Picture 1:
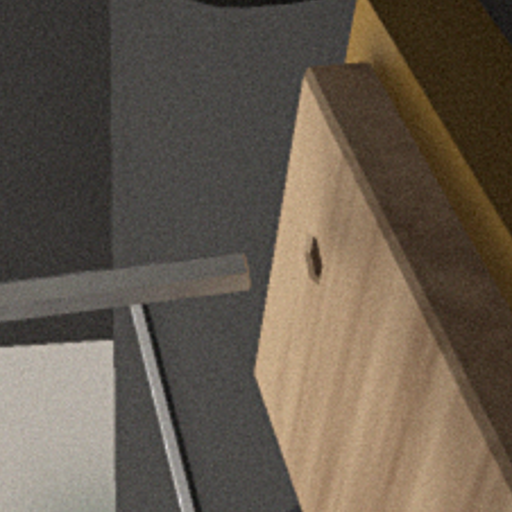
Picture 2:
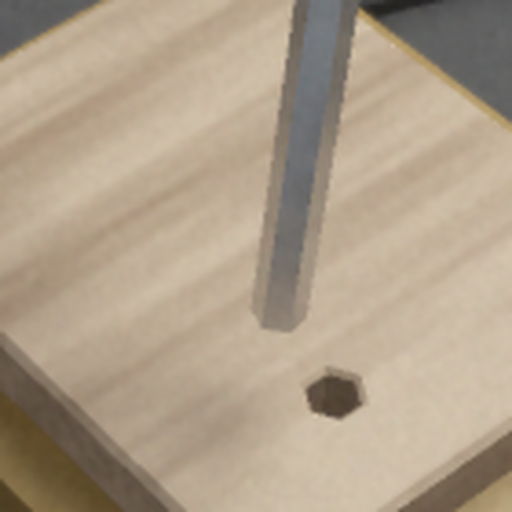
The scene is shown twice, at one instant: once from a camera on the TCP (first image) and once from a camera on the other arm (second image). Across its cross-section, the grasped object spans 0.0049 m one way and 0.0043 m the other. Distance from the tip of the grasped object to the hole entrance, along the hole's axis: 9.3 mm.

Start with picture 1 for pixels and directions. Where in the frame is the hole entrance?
(313, 258)

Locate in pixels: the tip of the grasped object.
(245, 270)

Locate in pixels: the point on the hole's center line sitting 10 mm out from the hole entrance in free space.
(227, 264)

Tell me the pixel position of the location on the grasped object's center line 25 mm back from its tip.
(27, 298)

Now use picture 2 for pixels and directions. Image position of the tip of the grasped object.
(278, 316)

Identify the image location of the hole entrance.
(333, 393)

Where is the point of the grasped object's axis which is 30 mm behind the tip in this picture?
(319, 51)

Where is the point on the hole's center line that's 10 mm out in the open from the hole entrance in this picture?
(339, 320)

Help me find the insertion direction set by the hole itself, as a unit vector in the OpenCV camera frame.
[0.05, 0.67, 0.75]

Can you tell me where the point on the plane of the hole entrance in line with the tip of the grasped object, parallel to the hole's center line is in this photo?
(274, 383)

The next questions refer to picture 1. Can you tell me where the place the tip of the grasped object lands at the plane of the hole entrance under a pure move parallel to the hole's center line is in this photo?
(328, 264)

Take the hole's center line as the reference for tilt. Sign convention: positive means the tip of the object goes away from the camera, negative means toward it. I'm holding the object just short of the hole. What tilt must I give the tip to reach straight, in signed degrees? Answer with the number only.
4

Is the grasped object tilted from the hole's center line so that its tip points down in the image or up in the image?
Up

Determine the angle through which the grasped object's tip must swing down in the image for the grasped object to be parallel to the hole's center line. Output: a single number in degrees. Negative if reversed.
+3

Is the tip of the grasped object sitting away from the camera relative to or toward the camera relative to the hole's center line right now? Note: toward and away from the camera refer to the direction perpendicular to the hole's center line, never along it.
Toward

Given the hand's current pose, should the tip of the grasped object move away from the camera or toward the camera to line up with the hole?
Away
